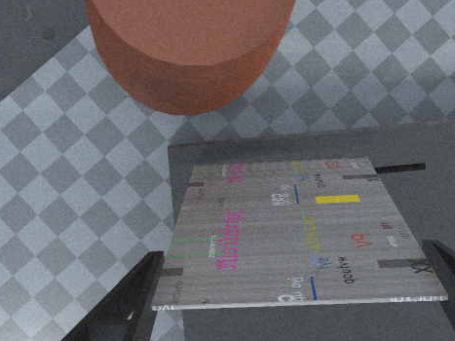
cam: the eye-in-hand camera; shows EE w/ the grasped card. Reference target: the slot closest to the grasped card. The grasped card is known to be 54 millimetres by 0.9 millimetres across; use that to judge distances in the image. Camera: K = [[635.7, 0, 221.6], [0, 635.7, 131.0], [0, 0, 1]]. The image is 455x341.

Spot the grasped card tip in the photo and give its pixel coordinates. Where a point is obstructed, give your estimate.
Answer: [280, 162]
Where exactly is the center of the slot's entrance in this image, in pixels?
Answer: [343, 174]
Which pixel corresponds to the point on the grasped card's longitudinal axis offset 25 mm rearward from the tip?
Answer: [283, 189]
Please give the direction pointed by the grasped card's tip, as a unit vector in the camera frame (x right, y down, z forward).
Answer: [0.05, -0.25, 0.97]
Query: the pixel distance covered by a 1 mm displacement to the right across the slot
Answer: 3.0
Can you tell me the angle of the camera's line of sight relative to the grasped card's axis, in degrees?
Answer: 17
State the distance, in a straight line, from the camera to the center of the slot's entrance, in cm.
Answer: 21.1 cm
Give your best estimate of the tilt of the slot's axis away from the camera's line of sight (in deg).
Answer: 16
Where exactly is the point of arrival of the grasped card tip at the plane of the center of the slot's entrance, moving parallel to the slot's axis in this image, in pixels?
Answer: [276, 161]
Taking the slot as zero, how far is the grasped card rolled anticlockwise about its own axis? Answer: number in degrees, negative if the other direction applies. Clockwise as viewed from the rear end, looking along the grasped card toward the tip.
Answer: -1
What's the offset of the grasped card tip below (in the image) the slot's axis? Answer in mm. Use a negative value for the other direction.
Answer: -4
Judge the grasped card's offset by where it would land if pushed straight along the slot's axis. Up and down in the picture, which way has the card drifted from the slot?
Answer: Up
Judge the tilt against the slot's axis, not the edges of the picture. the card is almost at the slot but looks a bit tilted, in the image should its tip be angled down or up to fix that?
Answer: its tip should be angled down.
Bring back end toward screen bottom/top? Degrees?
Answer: Toward screen top, 14°
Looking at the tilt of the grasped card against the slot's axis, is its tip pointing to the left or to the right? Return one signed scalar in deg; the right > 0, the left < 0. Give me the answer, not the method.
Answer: +7
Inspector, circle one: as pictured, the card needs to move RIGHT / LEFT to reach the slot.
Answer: Right
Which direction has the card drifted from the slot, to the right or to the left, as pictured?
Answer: It has drifted to the left.
